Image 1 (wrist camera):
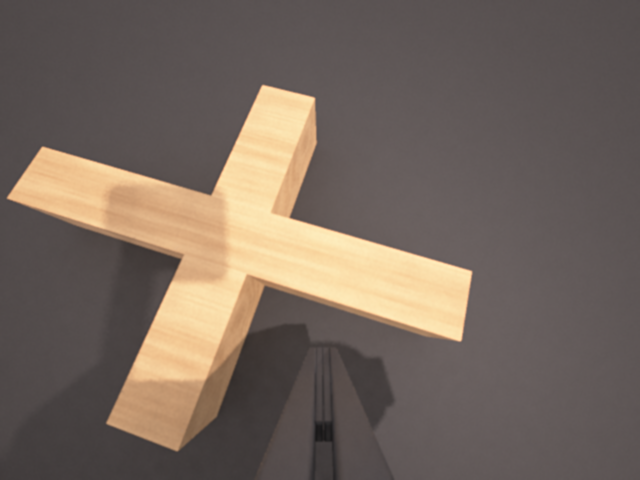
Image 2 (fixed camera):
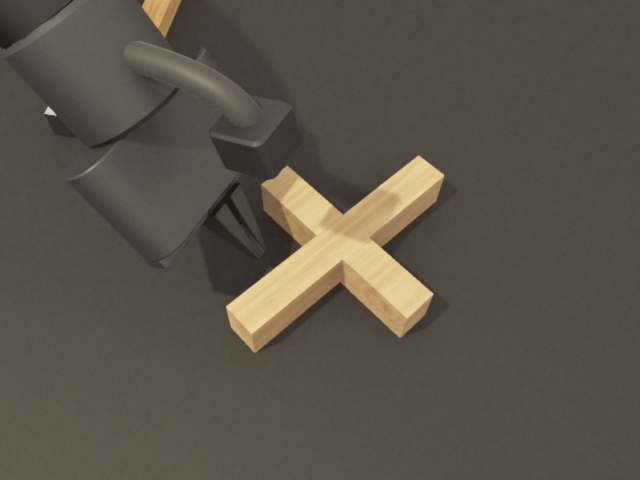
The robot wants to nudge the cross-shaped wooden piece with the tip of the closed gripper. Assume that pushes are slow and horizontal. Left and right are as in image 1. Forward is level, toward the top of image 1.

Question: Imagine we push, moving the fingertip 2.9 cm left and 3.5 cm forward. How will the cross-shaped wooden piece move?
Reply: It slides along with almost no turn.
